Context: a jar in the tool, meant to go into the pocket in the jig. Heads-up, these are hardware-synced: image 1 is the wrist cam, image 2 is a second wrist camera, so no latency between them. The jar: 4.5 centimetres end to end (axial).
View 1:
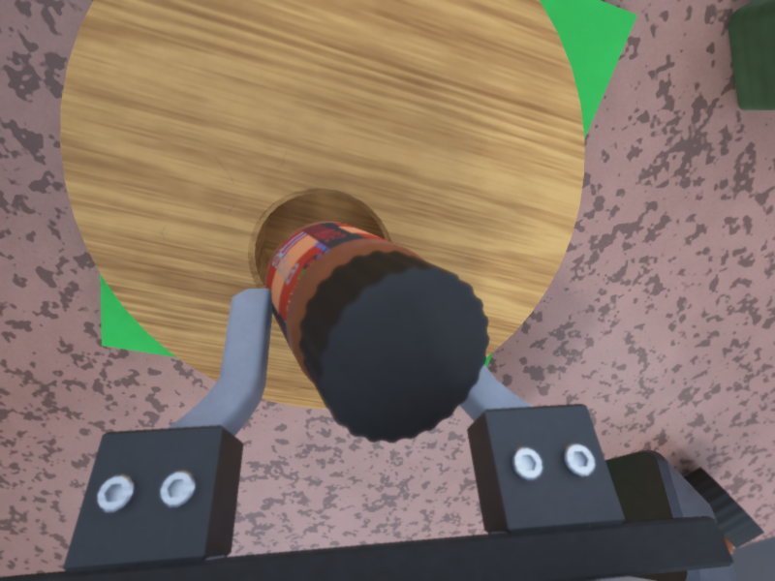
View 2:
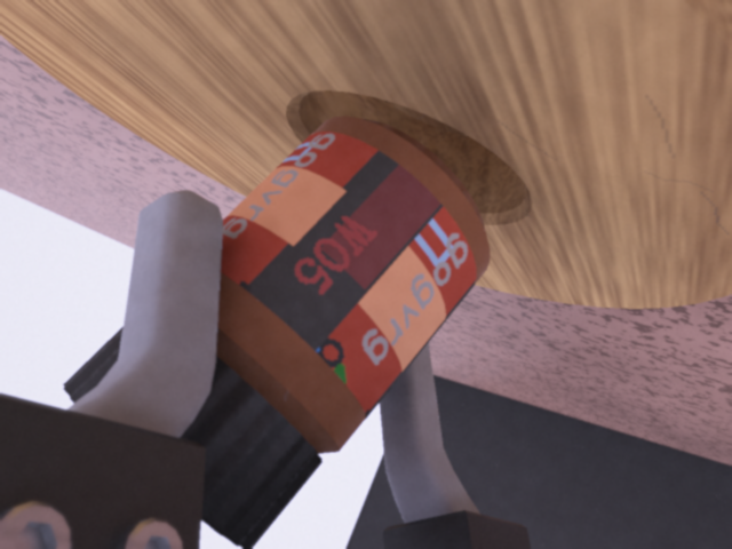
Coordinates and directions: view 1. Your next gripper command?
Tilt the jar's back end 18° left and 10° to the far side, pivoting on its leading end. Shift the jar 2.9 mm to the near side. Then slide it straight in.

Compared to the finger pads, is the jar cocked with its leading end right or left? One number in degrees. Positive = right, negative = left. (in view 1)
-19
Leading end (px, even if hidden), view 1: (324, 279)
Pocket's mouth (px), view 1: (322, 261)
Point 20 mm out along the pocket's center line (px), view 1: (316, 294)
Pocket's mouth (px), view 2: (405, 166)
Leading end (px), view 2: (407, 194)
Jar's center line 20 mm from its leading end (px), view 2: (308, 303)
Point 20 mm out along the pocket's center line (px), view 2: (349, 299)
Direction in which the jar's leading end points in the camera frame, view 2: [0.63, -0.71, 0.32]
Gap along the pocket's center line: 4.4 mm
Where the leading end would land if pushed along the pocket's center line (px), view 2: (420, 165)
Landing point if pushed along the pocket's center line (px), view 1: (325, 272)

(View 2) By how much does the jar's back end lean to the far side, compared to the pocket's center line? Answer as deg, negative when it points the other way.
-10

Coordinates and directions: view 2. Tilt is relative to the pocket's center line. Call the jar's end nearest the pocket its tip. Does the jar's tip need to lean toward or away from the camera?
It needs to lean toward the camera.

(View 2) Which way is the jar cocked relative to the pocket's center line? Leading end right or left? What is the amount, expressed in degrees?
18° right

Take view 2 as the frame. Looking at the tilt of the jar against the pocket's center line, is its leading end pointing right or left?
Right
